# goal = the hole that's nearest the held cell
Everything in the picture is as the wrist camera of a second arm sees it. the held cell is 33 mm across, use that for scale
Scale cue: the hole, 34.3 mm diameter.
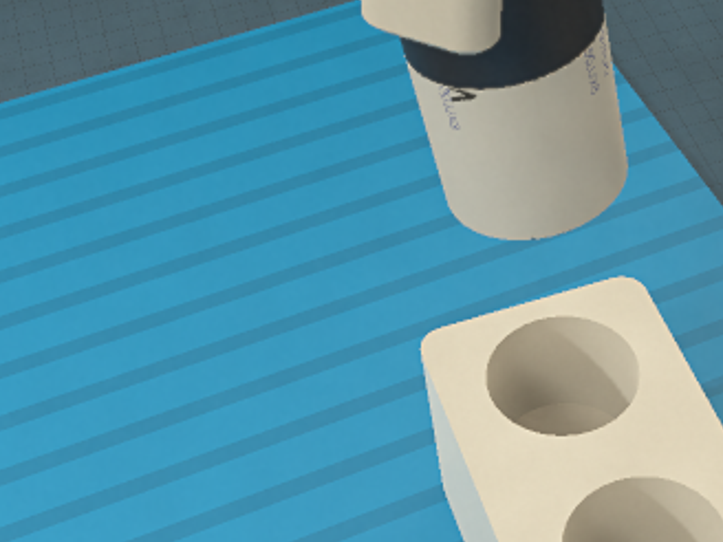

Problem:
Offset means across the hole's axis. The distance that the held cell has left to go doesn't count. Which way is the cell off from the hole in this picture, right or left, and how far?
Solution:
Left, 3.6 mm

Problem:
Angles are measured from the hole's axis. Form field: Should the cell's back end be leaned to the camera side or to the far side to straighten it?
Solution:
The back end should be leaned 4° to the camera side.

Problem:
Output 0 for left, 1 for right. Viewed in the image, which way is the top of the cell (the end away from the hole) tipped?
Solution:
0

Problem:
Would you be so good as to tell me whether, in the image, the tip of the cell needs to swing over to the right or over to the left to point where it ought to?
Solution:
It needs to swing 8° over to the left.

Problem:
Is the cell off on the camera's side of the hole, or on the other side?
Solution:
the camera's side

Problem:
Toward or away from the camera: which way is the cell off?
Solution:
Toward the camera

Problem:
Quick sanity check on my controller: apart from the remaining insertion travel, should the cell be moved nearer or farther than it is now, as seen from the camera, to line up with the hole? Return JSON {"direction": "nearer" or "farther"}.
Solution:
{"direction": "farther"}
